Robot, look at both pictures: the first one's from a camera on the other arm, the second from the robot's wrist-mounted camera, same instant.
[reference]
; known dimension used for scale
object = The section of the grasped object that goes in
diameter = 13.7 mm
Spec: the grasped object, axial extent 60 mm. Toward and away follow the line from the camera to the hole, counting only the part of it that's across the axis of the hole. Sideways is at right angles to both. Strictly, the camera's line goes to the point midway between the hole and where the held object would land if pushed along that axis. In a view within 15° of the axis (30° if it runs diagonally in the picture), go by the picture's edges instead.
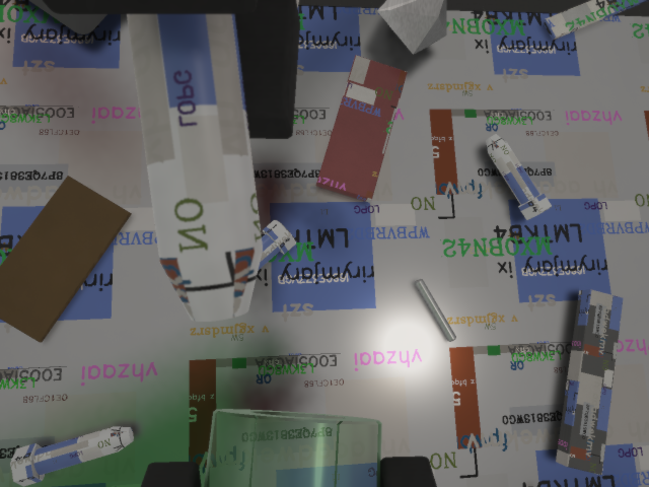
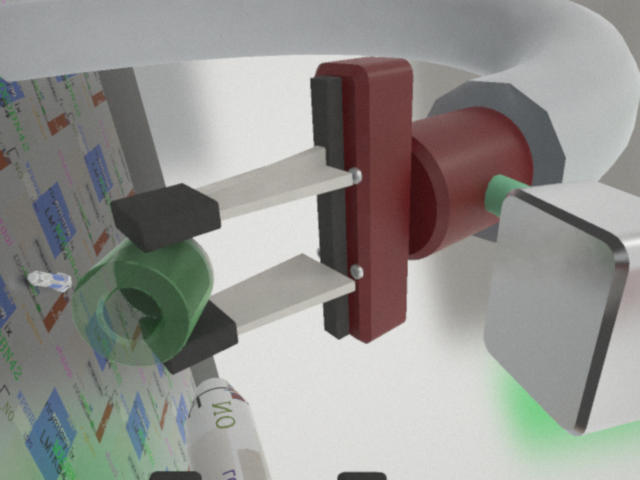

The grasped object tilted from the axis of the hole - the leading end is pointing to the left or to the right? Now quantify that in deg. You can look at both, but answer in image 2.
23.6° left
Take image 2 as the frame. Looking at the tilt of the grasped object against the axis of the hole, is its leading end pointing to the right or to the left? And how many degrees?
23.6° left
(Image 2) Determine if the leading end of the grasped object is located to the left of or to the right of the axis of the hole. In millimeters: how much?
24.1 mm right
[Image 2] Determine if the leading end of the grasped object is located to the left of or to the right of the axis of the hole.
Right
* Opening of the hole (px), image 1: (298, 414)
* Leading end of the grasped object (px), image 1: (219, 314)
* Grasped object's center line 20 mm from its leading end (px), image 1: (201, 167)
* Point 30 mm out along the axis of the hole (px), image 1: (310, 246)
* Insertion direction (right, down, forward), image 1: [-0.06, 0.95, -0.30]
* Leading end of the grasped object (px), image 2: (212, 391)
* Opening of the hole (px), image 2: (130, 316)
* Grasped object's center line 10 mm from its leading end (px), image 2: (220, 428)
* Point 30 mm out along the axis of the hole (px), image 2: (63, 402)
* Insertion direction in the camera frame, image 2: [0.04, -0.35, 0.94]
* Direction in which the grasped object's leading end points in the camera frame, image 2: [-0.33, -0.47, 0.81]
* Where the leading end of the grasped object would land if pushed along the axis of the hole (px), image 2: (225, 356)
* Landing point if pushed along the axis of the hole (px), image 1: (207, 415)
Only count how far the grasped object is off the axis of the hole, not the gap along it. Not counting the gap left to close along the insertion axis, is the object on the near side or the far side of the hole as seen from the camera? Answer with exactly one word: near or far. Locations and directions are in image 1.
near
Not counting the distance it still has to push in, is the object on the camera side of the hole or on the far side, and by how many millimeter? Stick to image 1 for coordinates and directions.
On the camera side, 20.3 mm.
